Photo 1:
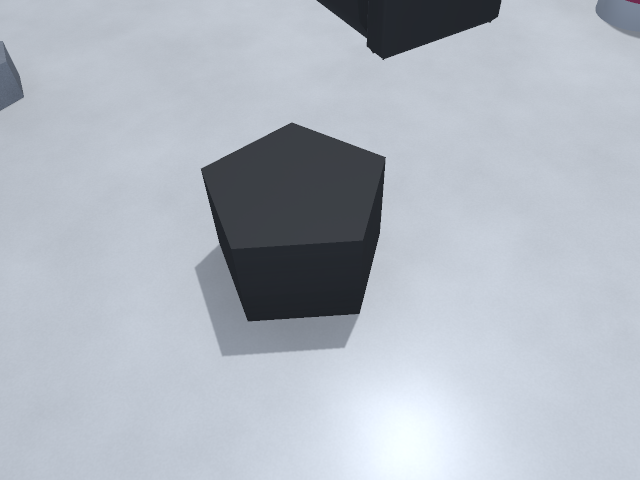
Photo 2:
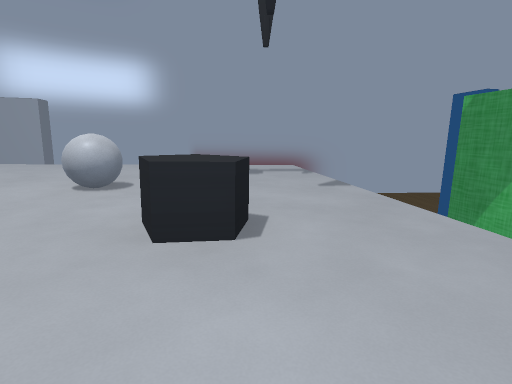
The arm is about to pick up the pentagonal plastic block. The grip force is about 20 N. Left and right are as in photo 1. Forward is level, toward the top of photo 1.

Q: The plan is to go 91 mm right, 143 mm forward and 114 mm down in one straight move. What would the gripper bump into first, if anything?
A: The ball
